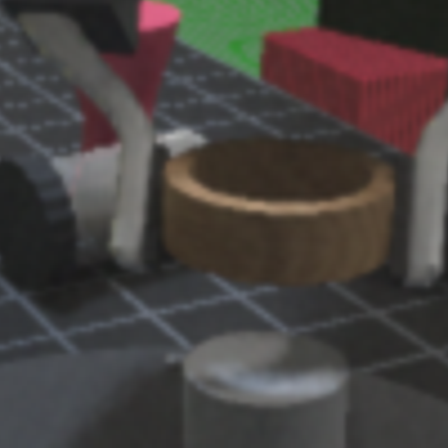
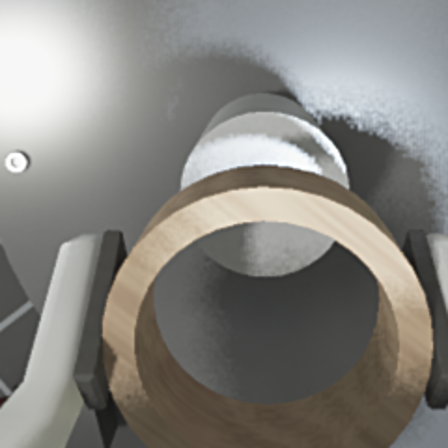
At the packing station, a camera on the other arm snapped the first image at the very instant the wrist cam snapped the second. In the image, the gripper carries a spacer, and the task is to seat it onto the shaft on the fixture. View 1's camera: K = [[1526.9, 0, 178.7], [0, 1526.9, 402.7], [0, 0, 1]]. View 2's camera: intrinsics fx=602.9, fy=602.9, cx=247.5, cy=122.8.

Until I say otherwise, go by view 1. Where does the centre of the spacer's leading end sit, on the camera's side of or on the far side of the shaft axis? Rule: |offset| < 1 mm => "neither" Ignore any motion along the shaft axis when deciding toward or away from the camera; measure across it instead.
Far side
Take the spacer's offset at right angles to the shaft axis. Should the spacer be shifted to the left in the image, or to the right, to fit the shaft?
It should be shifted to the left.
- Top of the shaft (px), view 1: (266, 366)
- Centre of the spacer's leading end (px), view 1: (276, 242)
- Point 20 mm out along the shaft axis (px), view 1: (269, 241)
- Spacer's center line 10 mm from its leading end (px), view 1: (280, 178)
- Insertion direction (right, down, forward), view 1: [0.00, 0.88, 0.47]
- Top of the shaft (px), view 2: (264, 195)
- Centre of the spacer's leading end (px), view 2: (266, 300)
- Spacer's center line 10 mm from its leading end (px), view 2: (265, 343)
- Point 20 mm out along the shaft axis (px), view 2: (266, 240)
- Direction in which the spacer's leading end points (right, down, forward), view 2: [0.03, -0.15, 0.99]
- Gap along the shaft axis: 16 mm
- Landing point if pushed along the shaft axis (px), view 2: (264, 253)
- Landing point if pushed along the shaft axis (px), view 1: (273, 341)
